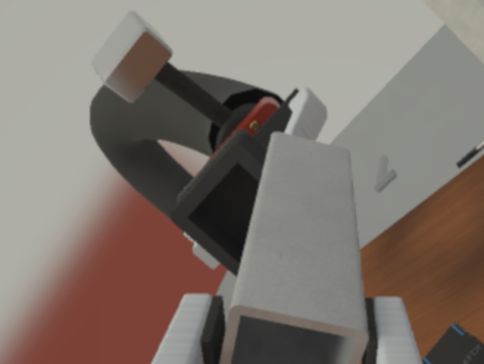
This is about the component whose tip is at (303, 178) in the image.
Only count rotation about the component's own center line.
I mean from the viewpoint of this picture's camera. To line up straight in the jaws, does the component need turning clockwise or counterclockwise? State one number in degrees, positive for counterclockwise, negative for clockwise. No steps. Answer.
13

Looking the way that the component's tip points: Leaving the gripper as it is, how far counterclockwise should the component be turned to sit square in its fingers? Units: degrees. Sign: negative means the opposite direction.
13

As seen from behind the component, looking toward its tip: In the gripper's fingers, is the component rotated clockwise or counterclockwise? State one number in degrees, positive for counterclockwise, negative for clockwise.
-13

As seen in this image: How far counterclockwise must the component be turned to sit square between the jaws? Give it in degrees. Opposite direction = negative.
13
